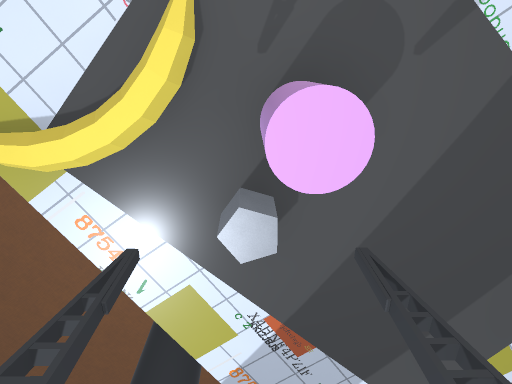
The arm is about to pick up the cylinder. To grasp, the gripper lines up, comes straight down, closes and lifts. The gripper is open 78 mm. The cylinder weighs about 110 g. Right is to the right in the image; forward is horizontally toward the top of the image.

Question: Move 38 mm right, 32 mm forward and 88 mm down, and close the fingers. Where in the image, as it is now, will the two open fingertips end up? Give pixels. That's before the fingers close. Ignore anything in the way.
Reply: (246, 124) and (378, 125)

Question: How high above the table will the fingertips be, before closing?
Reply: 16 mm

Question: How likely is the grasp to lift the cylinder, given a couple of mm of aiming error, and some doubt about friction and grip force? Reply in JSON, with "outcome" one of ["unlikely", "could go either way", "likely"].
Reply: {"outcome": "likely"}
